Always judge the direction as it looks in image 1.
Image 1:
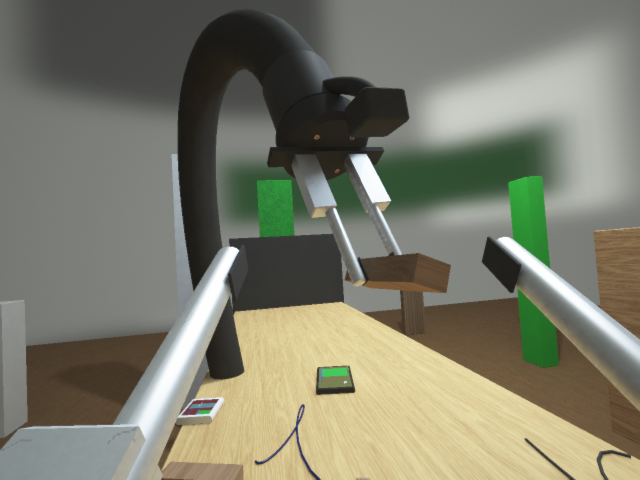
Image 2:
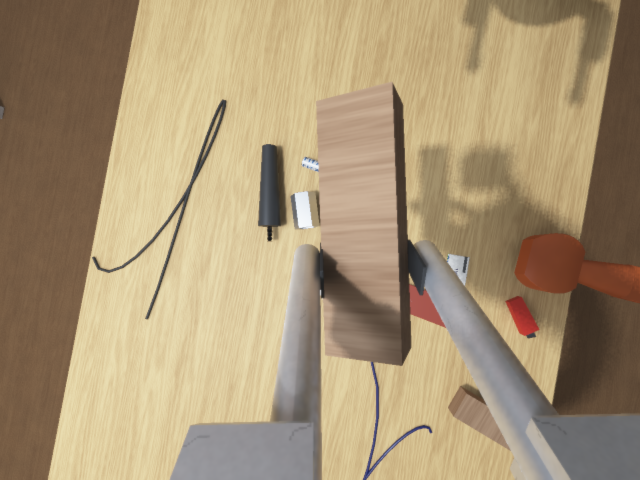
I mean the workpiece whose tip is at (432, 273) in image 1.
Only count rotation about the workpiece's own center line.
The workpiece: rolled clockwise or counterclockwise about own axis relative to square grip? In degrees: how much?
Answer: clockwise, 24.5°

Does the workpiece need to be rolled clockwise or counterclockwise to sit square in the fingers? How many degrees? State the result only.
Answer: counterclockwise, 24.5°
